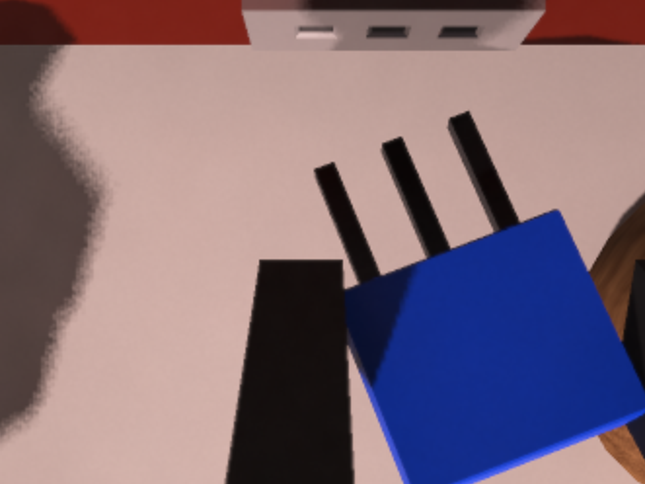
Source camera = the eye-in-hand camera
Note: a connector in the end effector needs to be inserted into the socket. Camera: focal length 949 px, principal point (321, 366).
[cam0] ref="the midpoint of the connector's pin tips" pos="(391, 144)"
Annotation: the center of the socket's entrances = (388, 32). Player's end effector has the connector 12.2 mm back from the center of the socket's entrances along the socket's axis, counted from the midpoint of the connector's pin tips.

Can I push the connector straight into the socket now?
Not yet. Tilt the connector's rear end 22° left and 16° farther from the camera, pivoting on its tip. Then push it straight in.
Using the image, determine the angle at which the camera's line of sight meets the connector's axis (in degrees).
67
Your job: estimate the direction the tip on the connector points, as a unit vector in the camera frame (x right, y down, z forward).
[-0.36, -0.91, 0.22]
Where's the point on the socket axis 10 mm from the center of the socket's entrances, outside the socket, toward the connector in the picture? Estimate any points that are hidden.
(388, 124)
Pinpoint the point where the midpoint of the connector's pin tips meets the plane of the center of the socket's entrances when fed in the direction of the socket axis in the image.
(391, 32)
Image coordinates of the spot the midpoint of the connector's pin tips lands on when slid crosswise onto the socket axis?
(388, 144)
